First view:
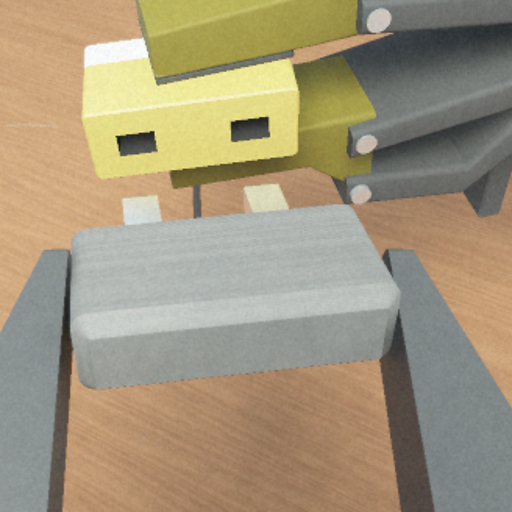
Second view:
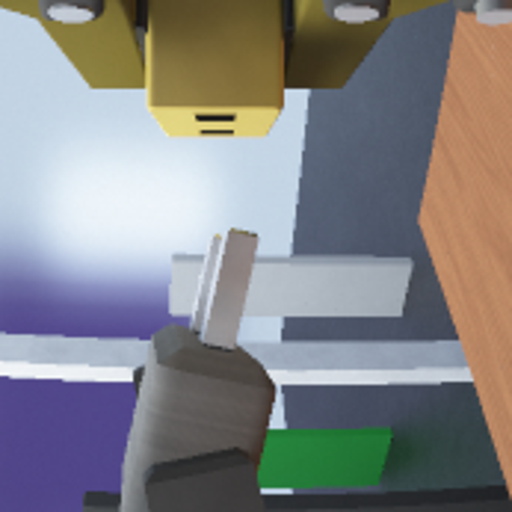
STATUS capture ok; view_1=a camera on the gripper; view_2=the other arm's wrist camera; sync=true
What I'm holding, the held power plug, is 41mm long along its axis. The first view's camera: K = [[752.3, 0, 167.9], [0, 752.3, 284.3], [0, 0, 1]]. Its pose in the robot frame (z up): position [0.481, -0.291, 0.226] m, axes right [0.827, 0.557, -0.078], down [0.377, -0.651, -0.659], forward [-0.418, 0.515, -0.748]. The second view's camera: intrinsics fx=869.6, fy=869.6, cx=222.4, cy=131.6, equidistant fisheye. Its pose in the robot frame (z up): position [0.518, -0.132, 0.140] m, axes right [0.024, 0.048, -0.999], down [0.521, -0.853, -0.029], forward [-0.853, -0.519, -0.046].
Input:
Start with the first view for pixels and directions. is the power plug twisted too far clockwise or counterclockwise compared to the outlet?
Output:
clockwise
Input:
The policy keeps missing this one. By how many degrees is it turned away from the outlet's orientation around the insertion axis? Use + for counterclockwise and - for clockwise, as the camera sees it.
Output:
-5°
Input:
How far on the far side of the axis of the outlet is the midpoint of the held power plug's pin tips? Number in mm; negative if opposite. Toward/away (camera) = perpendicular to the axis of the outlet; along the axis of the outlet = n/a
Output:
2
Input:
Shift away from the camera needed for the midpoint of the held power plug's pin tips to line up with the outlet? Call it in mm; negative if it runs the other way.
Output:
-2
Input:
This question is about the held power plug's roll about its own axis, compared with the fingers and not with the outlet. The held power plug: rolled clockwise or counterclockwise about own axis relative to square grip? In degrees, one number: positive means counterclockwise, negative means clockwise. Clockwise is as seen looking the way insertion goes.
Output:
3
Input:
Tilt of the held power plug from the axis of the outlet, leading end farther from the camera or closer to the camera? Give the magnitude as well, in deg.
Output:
farther, 13 deg
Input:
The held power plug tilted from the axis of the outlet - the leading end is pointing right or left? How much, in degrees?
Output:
left, 5 deg
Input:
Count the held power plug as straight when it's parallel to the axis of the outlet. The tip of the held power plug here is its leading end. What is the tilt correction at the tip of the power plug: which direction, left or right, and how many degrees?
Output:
Right, 5°
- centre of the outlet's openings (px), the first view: [193, 136]
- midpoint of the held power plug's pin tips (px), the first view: [200, 199]
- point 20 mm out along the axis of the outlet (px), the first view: [200, 209]
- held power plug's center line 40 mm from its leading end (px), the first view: [238, 343]
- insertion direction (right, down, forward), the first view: [-0.05, -0.76, 0.64]
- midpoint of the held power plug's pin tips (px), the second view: [232, 234]
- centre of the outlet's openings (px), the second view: [216, 126]
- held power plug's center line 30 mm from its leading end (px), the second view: [185, 442]
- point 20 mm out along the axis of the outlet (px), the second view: [216, 268]
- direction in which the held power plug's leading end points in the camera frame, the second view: [0.22, -0.96, 0.17]
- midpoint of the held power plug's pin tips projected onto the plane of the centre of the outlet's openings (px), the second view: [232, 126]
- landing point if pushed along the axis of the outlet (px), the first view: [194, 145]
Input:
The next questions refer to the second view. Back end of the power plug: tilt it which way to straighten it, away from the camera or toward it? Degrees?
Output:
Away from the camera, 5°
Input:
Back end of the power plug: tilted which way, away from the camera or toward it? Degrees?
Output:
Toward the camera, 5°
